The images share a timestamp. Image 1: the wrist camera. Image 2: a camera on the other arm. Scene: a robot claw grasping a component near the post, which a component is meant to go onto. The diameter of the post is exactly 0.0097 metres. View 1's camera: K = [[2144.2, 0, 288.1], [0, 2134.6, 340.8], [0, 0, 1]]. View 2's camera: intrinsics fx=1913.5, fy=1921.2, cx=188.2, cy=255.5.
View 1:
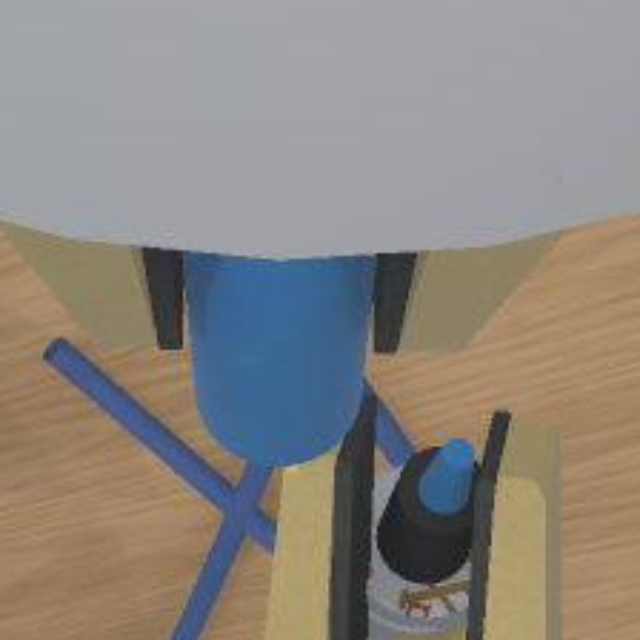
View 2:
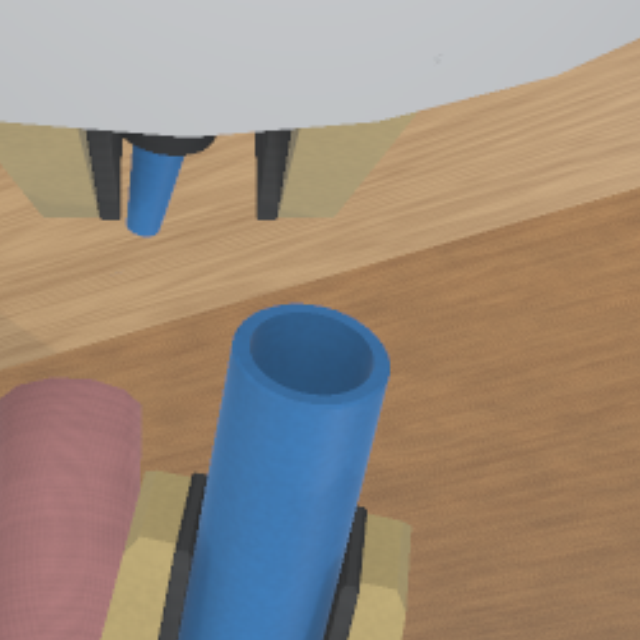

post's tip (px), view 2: (143, 225)

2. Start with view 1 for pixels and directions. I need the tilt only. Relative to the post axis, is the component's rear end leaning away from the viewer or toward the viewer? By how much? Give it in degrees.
1° toward
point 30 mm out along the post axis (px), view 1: (510, 324)
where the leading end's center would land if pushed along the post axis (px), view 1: (271, 430)
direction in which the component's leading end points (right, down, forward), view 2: [0.13, -0.79, -0.60]
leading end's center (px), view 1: (278, 389)
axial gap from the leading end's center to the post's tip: 10 mm
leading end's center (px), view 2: (311, 352)

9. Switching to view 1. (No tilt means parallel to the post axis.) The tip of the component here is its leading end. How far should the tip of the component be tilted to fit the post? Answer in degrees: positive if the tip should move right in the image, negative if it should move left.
-3°
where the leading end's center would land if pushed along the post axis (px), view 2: (338, 261)
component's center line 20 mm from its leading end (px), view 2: (277, 513)
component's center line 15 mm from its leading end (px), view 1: (278, 321)
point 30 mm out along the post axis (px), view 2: (91, 476)
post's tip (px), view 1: (458, 452)
